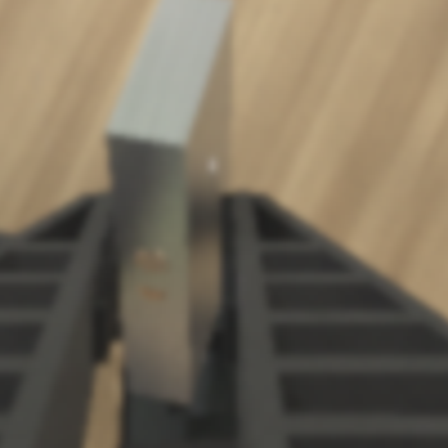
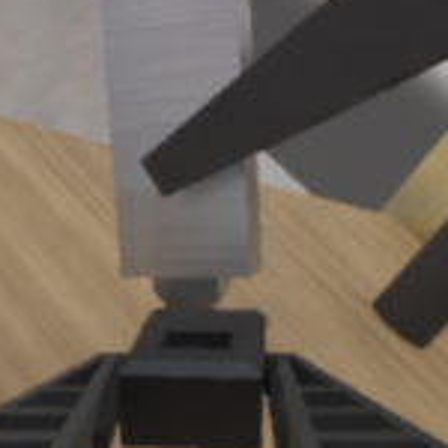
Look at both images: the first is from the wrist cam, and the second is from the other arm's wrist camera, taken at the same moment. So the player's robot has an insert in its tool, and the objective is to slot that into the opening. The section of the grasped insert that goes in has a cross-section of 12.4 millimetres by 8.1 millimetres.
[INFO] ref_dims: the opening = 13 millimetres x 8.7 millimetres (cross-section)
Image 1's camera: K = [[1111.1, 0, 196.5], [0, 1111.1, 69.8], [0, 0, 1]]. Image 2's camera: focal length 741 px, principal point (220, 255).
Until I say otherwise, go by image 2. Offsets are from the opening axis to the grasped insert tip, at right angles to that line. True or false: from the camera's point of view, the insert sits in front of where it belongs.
True

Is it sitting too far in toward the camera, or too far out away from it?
Too far in toward the camera

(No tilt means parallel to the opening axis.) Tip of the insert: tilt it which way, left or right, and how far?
3° to the left

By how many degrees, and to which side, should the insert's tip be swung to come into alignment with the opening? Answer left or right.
3 degrees, left

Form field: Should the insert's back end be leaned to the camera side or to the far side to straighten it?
The back end should be leaned 8° to the camera side.
